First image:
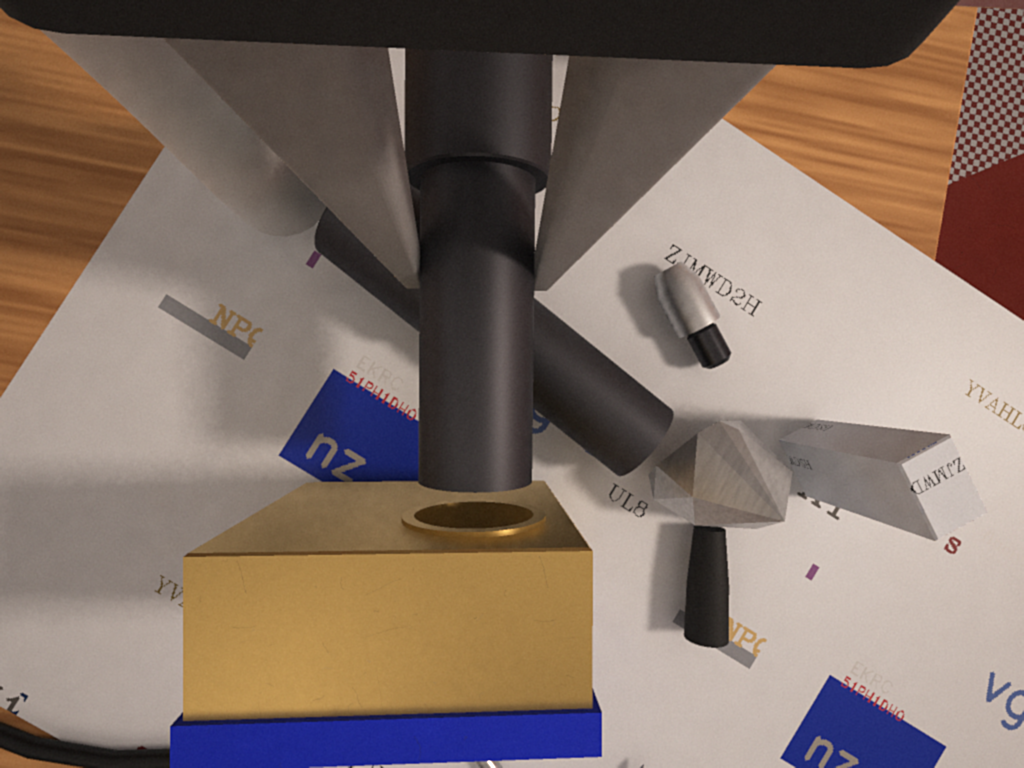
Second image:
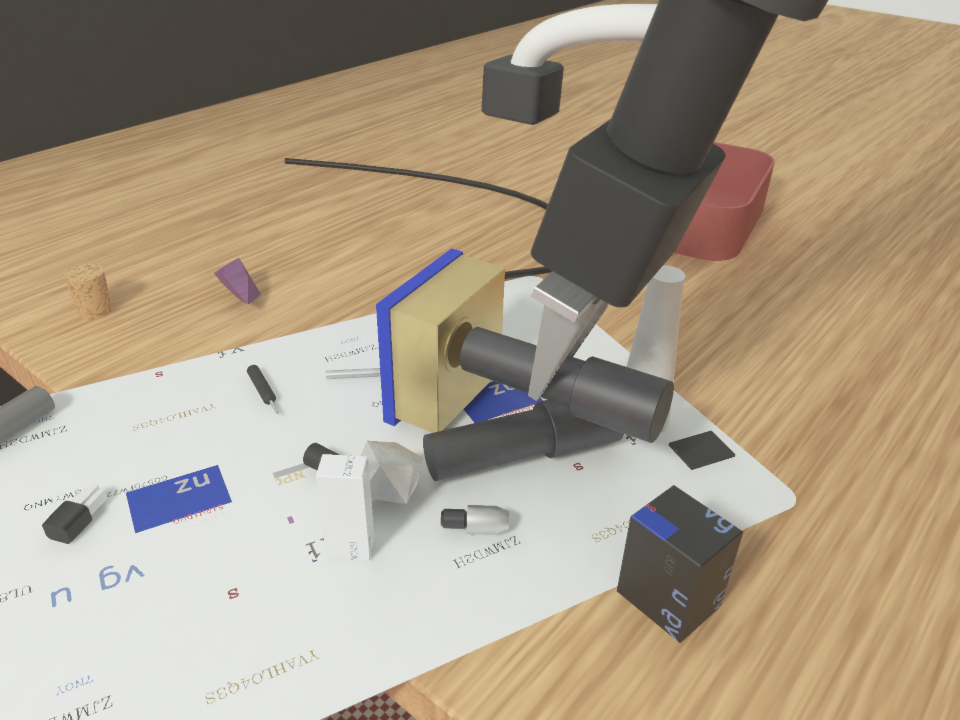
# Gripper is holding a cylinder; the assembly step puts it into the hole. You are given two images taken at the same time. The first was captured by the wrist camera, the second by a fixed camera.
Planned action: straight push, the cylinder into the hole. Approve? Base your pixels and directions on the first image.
Yes. It's lined up and straight, so guide it straight in.
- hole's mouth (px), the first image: [474, 513]
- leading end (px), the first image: [475, 480]
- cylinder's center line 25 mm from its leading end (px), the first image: [476, 375]
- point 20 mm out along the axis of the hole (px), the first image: [474, 430]
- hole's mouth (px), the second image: [460, 344]
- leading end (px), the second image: [472, 348]
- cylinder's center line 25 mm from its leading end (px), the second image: [509, 361]
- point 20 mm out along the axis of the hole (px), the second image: [490, 355]
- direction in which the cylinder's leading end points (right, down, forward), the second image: [-0.86, -0.29, 0.42]
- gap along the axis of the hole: 7.9 mm
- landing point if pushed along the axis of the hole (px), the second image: [460, 344]
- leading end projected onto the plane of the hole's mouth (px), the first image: [475, 513]
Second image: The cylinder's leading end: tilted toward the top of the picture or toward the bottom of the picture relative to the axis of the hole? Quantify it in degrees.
down, 0.7 degrees
